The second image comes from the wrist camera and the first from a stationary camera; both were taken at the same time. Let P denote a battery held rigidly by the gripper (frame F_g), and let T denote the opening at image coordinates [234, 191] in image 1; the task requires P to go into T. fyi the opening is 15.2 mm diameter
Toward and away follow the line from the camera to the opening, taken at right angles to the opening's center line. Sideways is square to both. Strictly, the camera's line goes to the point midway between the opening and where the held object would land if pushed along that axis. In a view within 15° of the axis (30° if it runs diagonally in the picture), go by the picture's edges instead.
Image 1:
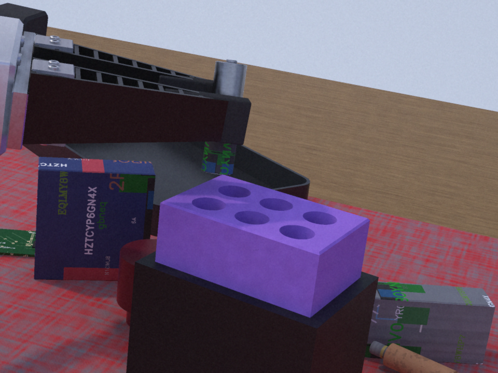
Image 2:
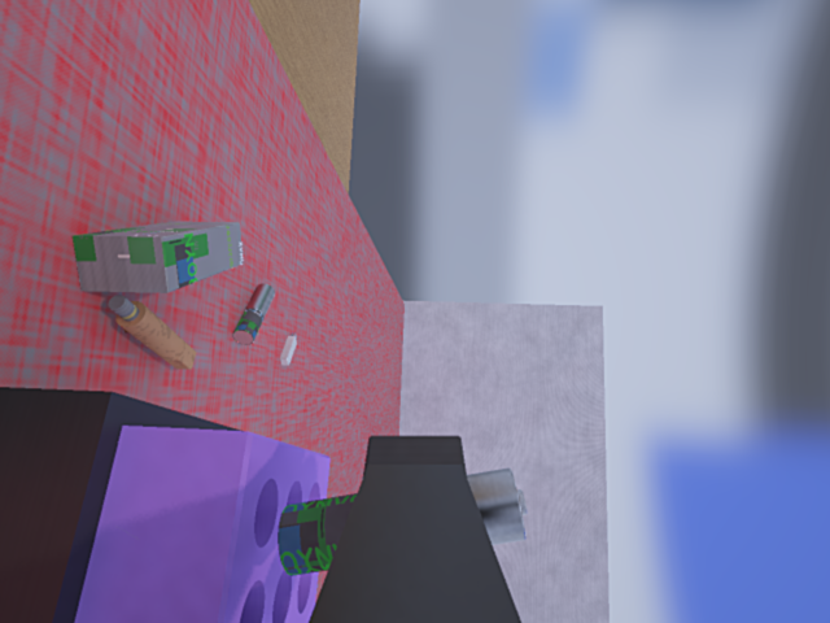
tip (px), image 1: (216, 172)
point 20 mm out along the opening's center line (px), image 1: (239, 150)
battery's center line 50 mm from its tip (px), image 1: (231, 62)
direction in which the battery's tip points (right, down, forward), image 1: [-0.13, 0.98, 0.13]
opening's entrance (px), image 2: (267, 512)
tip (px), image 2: (289, 539)
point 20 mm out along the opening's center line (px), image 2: (350, 517)
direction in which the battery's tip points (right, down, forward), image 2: [-0.98, 0.19, 0.09]
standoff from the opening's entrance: 8.4 mm
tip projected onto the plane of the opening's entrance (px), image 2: (252, 537)
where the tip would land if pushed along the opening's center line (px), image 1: (215, 189)
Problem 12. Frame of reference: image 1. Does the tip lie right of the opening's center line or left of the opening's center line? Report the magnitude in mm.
left, 8.9 mm
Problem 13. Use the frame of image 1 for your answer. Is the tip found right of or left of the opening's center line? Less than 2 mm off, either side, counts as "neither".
left
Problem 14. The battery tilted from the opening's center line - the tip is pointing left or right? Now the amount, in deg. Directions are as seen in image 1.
left, 1 degree
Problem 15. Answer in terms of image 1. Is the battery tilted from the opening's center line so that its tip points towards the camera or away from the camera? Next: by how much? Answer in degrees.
towards, 13 degrees
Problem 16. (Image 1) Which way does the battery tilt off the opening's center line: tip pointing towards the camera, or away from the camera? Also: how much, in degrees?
towards, 13 degrees
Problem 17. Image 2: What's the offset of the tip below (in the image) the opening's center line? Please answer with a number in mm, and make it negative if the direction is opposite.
5.3
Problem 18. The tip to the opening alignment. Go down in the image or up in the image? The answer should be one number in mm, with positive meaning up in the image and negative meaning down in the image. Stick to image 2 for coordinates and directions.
5.3
